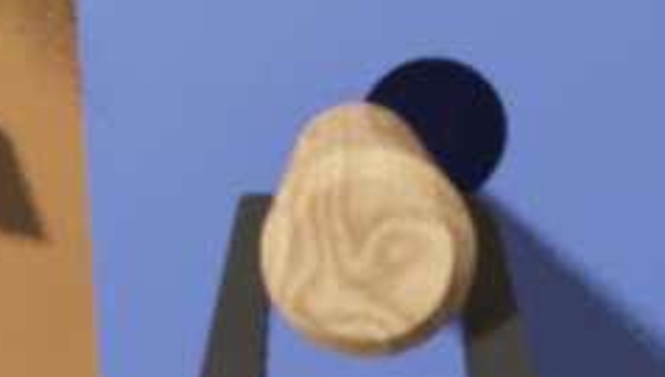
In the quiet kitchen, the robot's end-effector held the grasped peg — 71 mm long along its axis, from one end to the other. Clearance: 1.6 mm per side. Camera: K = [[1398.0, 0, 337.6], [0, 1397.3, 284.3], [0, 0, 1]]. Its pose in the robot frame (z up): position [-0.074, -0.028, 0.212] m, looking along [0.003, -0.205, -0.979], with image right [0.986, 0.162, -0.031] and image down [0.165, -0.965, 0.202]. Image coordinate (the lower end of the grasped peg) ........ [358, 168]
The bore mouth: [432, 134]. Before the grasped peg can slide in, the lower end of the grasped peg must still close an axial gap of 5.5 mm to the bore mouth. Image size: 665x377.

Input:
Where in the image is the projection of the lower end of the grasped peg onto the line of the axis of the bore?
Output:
[434, 138]
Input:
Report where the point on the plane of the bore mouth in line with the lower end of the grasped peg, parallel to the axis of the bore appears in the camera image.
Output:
[358, 163]
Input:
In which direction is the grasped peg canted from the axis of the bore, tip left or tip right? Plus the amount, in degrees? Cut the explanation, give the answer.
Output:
Left, 2°
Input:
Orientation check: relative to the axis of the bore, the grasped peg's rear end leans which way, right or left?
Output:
Right
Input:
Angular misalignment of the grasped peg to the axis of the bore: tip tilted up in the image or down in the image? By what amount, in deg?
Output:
Down, 1°
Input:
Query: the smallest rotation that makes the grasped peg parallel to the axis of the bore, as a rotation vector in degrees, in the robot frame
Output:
[2, -1, 0]
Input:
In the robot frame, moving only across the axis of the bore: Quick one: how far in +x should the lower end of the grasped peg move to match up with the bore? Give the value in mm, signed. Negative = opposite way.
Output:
8.8
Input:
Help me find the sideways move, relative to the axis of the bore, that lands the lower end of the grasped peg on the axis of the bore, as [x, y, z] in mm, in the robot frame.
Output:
[8.8, 5.3, 0.0]
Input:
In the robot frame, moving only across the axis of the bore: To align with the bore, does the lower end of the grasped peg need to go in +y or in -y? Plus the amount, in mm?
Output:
+y, 5.3 mm
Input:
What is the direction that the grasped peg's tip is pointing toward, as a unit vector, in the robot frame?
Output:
[-0.02, -0.03, -1.00]
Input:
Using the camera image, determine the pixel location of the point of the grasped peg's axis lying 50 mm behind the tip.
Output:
[364, 222]
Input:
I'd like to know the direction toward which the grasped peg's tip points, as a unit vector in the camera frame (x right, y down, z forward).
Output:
[0.00, -0.18, 0.98]
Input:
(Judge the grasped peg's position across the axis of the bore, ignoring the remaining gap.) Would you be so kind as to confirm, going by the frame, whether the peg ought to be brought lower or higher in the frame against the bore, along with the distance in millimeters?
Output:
Higher, 3.8 mm
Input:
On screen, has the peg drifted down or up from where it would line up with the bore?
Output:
Down
